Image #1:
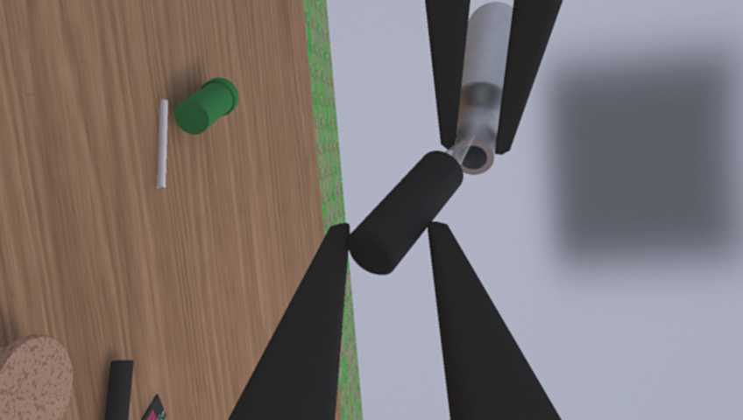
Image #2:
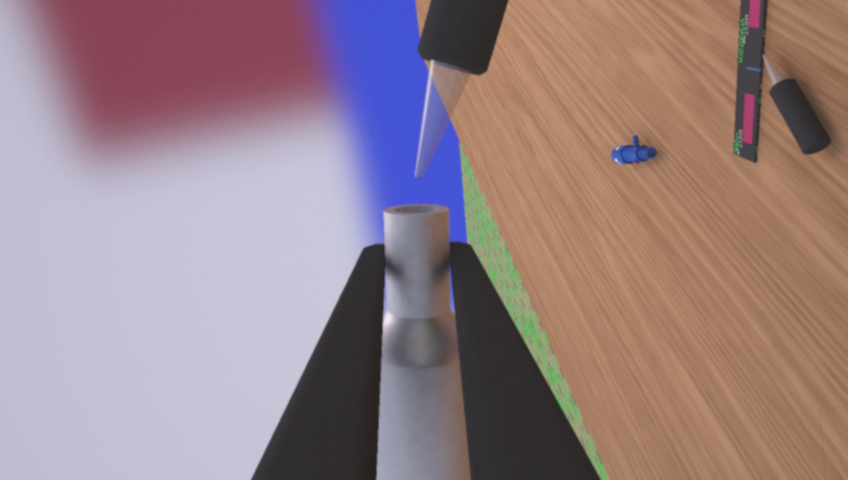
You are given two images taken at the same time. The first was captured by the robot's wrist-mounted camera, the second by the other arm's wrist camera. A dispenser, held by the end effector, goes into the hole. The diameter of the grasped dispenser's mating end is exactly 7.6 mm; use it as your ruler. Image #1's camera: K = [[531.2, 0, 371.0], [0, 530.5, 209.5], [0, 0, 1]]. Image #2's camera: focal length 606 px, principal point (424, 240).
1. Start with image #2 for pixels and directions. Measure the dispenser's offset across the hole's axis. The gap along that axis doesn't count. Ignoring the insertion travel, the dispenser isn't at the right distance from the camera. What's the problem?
It's too close to the camera.
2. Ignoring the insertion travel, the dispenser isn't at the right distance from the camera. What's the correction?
Move it farther from the camera.
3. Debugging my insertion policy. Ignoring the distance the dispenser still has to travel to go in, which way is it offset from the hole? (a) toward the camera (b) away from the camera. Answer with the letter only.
a
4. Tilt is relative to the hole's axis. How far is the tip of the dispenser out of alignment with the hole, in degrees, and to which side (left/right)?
18 degrees, left
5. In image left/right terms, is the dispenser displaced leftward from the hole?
No
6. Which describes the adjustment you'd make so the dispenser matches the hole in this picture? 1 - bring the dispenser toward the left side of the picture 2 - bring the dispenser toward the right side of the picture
1
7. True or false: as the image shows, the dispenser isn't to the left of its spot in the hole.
True
